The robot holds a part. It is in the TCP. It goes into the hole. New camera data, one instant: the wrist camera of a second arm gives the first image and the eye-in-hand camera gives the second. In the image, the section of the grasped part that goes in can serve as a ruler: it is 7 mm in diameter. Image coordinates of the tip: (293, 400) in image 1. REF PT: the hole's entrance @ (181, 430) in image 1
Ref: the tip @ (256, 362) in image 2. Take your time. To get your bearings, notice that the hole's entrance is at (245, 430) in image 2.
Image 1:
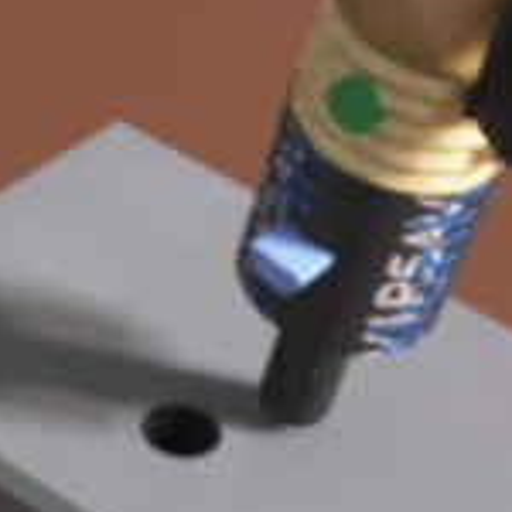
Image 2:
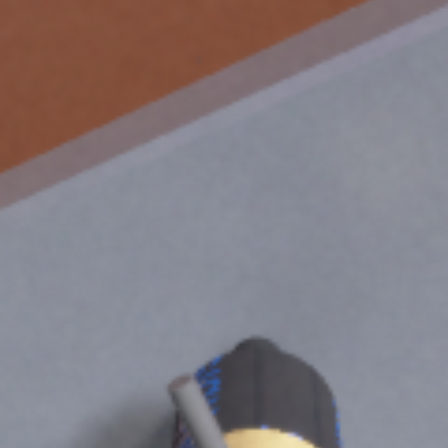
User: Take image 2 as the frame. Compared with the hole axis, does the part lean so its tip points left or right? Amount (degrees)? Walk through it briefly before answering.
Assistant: Tip at (256, 362)
20 mm back along its center line: (256, 439)
If it were straight, that would be at (230, 442)
The difference has a component of 24.1 px right
At about 9.06 px/mm, that's 24.1 / 9.06 = 2.7 mm
Its rear end leans asin(2.7 / 20) = 8° that way, so its tip points left
=> 8 deg left
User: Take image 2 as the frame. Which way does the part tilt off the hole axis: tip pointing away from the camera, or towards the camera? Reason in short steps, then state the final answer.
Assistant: Tip at (256, 362)
20 mm back along its center line: (256, 439)
If it were straight, that would be at (230, 442)
The difference has a component of 9.2 px towards the camera
At about 7.89 px/mm, that's 9.2 / 7.89 = 1.2 mm
Its rear end leans asin(1.2 / 20) = 3° that way, so its tip points away from the camera
=> Away
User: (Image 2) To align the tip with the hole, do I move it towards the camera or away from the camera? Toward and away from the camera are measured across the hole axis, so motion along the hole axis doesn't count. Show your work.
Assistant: Image 2: tip at (256, 362), hole at (245, 430)
Image 1: tip at (293, 400), hole at (181, 430)
Let g be the gap along the axis, d the offset away from image 2's camera, and s the offset to the right in image 2
s ≈ -1.3 mm
In image 2 it looks -8.3 mm out along the axis: 0.5 g + 0.87 d + 0.01 s = -8.3
In image 1 it looks 4.5 mm out along the axis: 0.75 g - 0.2 d - 0.63 s = 4.5
Solving: g = 2.1 mm, d = -10.7 mm
=> Away
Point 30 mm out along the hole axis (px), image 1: (226, 160)
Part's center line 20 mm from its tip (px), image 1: (351, 246)
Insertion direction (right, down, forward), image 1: [-0.08, 0.72, 0.68]
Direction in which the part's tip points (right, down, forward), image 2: [0.03, -0.55, 0.83]
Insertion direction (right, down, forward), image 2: [0.17, -0.56, 0.81]
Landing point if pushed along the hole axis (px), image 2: (258, 355)
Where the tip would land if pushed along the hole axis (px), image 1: (289, 416)
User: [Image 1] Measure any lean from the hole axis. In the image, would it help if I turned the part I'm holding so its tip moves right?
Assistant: Yes
